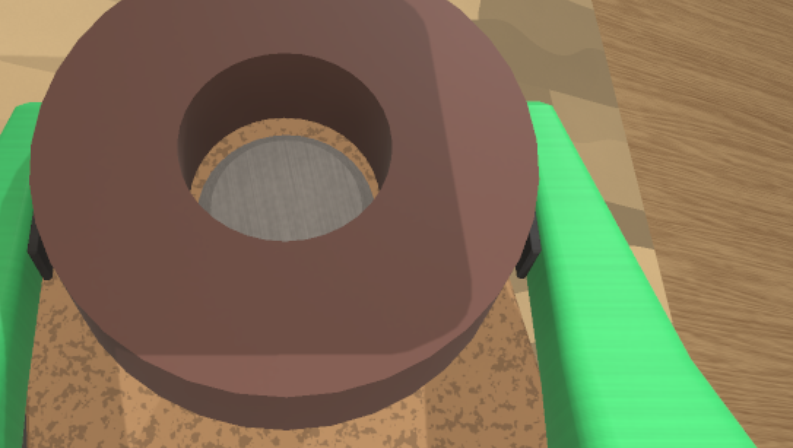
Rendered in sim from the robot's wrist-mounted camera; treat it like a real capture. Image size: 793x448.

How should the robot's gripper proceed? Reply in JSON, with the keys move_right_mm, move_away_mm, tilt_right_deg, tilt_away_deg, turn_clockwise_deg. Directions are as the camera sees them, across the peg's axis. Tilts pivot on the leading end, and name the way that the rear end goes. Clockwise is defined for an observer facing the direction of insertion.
{"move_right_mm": 0.2, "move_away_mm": -0.2, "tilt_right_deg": 0, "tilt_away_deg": 0, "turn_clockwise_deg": 0}
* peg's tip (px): (286, 206)
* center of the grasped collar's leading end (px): (284, 199)
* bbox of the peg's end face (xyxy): [210, 140, 361, 278]
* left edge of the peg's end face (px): (210, 206)
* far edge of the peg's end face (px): (286, 140)
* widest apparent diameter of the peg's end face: 151 px
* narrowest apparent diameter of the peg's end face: 137 px
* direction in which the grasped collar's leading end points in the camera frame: [-0.01, 0.50, 0.87]
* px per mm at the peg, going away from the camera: 6.7
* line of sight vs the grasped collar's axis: 26°
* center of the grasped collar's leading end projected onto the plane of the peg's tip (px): (284, 205)
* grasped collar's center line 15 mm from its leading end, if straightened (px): (284, 145)
